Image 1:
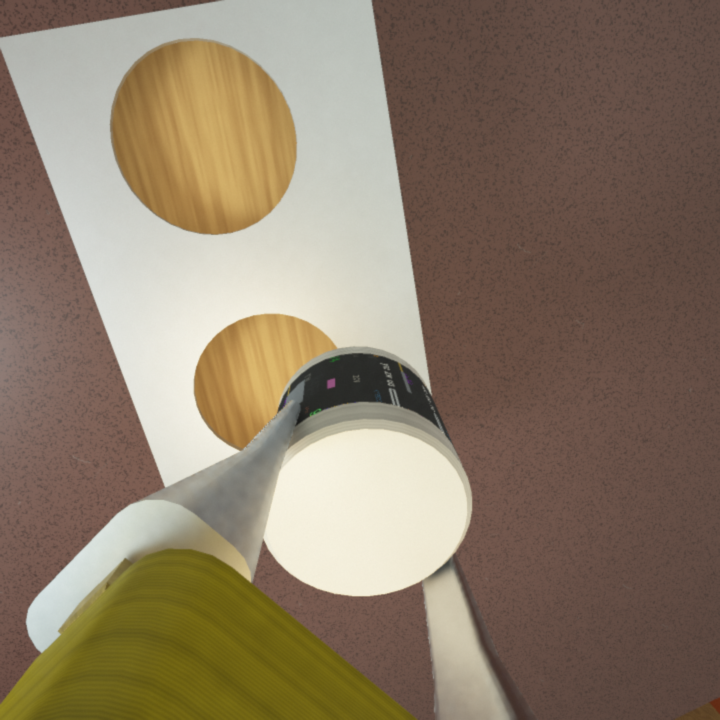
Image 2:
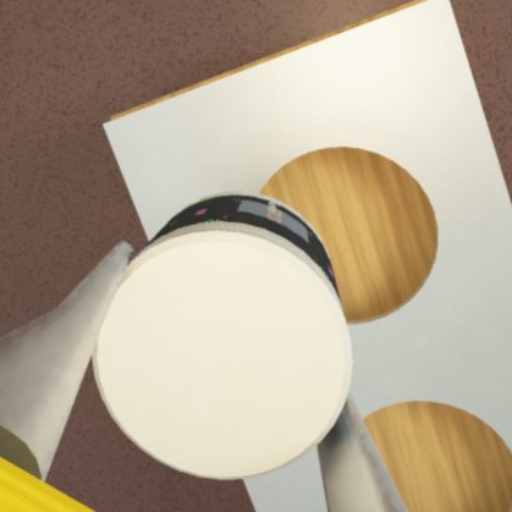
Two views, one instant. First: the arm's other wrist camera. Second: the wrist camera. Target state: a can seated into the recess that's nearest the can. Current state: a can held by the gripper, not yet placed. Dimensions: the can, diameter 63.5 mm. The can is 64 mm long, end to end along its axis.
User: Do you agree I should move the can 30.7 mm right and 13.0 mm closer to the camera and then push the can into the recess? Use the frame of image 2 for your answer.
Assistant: No. Swing the can's back end 4 deg left and 5 deg farther from the camera, pivoting on its leading end. Then make that move, and guide it straight in.

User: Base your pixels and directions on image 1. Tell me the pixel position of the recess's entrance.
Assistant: (272, 388)

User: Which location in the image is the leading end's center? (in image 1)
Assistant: (355, 417)

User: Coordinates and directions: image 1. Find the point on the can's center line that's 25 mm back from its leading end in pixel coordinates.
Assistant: (359, 449)

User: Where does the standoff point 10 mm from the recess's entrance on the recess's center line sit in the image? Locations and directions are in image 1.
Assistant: (272, 396)

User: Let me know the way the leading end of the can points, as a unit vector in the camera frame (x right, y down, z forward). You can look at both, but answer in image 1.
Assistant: [-0.05, -0.37, 0.93]

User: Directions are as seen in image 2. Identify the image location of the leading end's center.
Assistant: (238, 282)

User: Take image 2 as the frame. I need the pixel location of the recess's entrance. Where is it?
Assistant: (340, 238)

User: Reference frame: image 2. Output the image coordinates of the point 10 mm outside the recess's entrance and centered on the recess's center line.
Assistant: (340, 246)

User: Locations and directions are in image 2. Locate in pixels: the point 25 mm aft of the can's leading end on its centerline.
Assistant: (232, 307)

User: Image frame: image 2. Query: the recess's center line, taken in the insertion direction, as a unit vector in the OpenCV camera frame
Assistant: [0.21, -0.22, 0.95]

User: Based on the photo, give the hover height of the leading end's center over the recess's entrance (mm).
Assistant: 39.1

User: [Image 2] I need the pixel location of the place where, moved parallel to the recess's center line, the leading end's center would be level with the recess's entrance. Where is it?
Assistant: (256, 246)

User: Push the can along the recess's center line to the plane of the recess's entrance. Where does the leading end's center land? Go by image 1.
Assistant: (342, 384)
